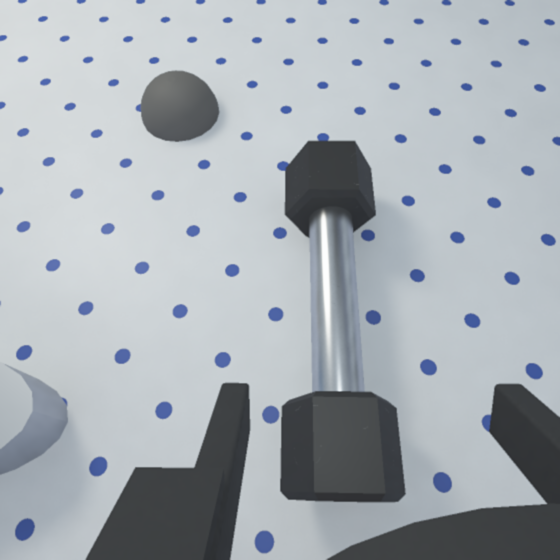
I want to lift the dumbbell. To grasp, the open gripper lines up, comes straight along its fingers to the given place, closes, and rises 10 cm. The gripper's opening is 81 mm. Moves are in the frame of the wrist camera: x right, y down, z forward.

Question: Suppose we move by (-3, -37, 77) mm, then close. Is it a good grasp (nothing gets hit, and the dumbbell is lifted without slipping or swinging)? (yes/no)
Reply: yes

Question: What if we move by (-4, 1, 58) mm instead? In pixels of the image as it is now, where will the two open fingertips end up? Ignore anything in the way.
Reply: (249, 372) and (419, 373)

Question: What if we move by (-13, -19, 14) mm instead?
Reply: (217, 345) and (435, 345)
